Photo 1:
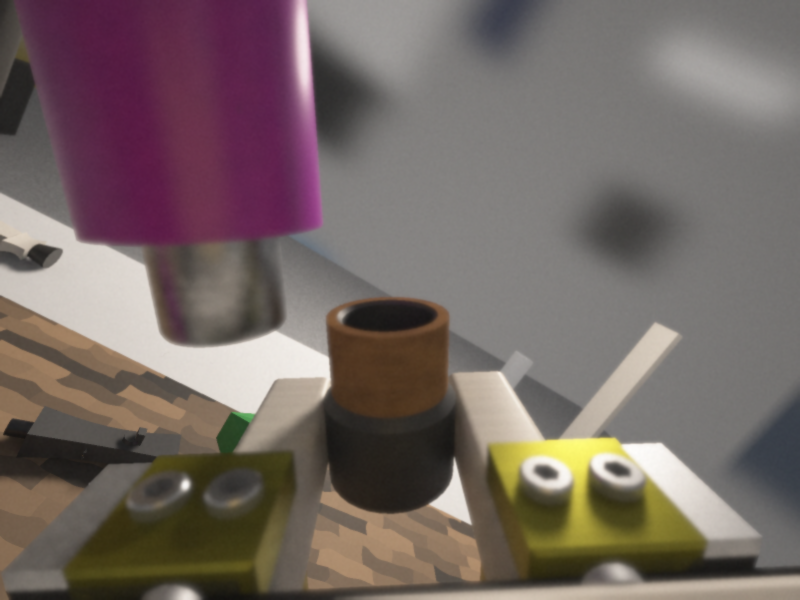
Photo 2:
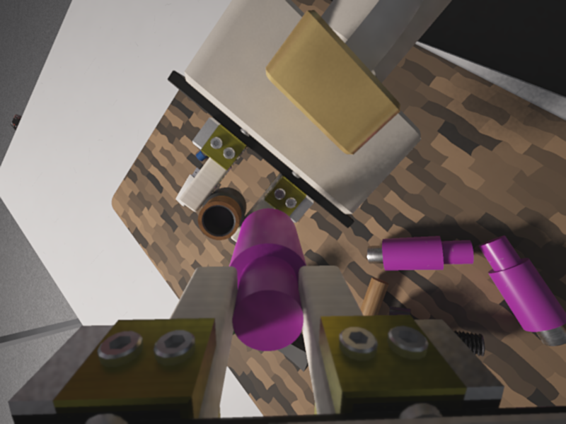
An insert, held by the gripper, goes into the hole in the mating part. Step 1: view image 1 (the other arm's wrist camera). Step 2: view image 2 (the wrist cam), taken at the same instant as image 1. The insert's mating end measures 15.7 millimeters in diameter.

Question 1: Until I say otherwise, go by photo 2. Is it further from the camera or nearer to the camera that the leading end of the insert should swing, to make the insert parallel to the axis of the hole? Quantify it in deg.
0°
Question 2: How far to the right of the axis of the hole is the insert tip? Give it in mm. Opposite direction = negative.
25
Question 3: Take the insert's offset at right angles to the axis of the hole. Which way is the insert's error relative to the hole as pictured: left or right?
Right
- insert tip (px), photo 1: [227, 325]
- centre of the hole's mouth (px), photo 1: [387, 314]
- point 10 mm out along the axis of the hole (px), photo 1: [386, 256]
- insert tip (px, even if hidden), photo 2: [268, 227]
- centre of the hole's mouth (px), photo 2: [218, 221]
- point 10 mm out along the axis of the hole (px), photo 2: [215, 227]
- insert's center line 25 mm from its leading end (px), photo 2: [268, 245]
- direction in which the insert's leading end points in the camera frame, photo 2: [-0.05, -0.28, 0.96]
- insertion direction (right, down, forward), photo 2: [-0.05, -0.28, 0.96]
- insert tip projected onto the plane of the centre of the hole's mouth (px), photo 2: [268, 224]
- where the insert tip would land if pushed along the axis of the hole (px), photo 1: [231, 352]
